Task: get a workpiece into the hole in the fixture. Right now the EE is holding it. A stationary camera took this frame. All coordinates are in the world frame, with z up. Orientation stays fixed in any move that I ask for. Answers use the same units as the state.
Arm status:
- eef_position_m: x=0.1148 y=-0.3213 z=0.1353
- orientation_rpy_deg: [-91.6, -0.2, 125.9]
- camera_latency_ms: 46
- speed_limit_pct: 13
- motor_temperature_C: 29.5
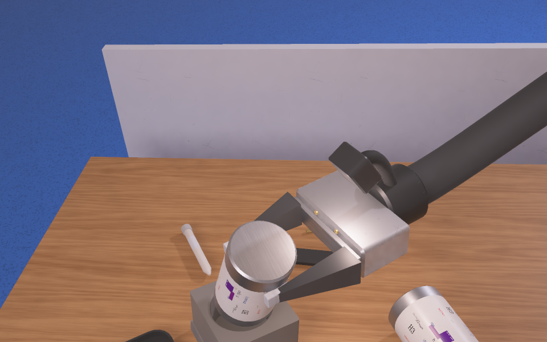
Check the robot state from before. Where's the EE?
x=0.1148 y=-0.3213 z=0.1353
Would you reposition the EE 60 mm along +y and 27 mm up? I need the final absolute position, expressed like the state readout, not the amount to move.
x=0.1148 y=-0.2613 z=0.1623
